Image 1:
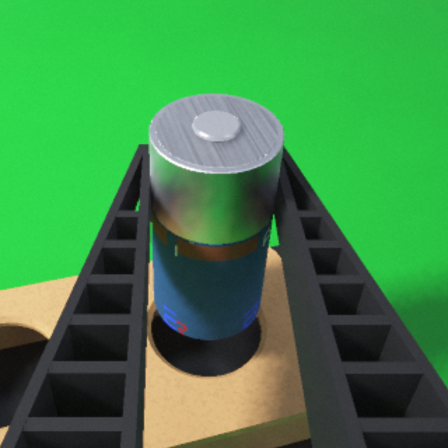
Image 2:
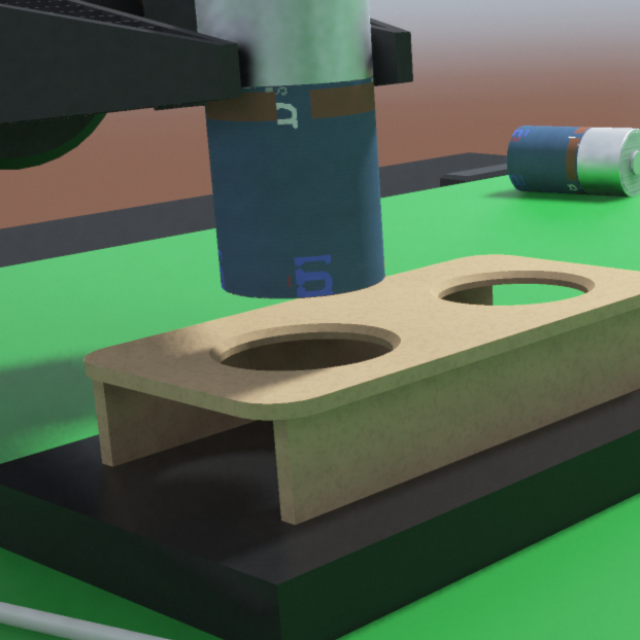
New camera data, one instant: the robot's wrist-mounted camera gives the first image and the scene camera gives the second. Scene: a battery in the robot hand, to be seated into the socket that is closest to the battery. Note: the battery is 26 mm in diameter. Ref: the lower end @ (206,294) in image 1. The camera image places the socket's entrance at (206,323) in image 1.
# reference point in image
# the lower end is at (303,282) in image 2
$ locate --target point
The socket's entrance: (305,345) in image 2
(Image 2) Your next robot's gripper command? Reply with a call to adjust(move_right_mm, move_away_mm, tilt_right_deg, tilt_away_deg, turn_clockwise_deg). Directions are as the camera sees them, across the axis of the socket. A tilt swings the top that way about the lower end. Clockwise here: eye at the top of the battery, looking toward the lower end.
adjust(-0.5, 0.6, 0, 0, 0)
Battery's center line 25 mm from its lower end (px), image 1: (211,221)
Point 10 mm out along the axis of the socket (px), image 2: (301,285)
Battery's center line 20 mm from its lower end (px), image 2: (294,156)
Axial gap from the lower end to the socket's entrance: 10.5 mm
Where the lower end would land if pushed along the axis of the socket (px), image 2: (308,346)
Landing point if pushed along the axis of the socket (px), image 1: (205,321)
